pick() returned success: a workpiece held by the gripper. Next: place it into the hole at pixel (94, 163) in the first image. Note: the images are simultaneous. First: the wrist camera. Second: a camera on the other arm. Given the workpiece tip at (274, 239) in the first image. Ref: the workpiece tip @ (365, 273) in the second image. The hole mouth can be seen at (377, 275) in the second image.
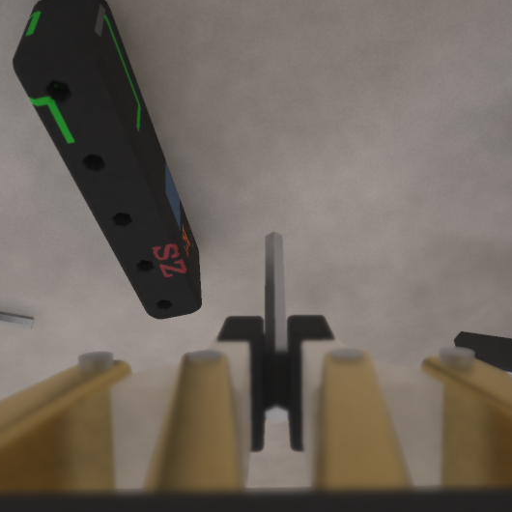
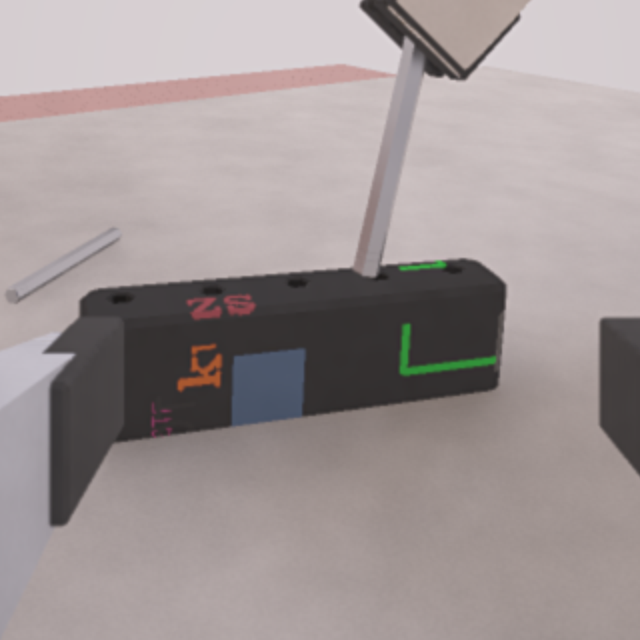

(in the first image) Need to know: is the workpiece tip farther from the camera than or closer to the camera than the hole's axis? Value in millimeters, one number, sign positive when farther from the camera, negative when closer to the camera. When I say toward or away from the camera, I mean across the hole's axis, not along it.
10.6
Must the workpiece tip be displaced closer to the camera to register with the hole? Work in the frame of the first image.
yes
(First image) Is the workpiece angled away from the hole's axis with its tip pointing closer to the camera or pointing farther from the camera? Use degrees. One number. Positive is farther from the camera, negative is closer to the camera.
11
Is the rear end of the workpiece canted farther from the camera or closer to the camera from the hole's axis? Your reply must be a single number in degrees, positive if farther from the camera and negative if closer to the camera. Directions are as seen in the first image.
-11
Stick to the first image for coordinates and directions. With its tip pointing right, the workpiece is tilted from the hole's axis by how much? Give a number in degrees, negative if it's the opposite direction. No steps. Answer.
8
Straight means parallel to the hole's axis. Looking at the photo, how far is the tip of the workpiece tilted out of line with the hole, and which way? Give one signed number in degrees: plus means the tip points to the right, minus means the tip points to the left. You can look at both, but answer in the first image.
8°
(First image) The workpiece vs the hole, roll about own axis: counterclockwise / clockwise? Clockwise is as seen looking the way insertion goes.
clockwise
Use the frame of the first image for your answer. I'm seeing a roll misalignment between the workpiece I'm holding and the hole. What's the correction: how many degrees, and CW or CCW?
7° CCW
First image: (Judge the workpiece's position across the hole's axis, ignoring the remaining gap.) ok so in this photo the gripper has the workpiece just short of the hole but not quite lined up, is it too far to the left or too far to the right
too far to the right
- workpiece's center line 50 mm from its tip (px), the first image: (276, 372)
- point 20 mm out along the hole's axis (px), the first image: (87, 211)
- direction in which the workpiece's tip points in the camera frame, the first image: [0.00, -0.61, 0.80]
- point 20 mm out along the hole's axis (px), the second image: (381, 201)
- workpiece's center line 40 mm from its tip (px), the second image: (409, 77)
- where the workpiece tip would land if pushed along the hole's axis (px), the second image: (359, 369)
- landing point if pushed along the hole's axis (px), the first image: (265, 192)
